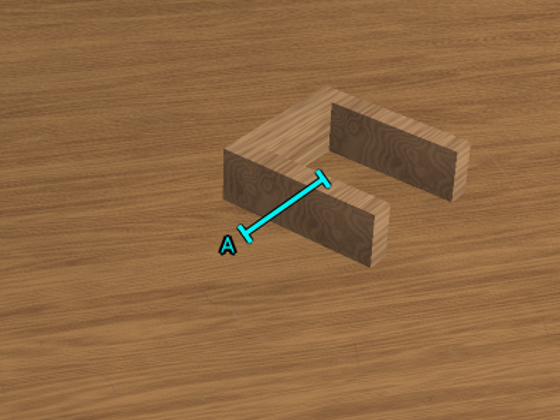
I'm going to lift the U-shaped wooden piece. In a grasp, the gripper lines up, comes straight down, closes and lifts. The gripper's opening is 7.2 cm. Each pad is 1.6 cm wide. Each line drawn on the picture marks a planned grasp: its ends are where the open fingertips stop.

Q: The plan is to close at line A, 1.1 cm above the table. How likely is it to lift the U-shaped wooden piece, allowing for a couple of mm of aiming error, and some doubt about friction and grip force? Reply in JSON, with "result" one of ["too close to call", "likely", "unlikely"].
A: {"result": "likely"}
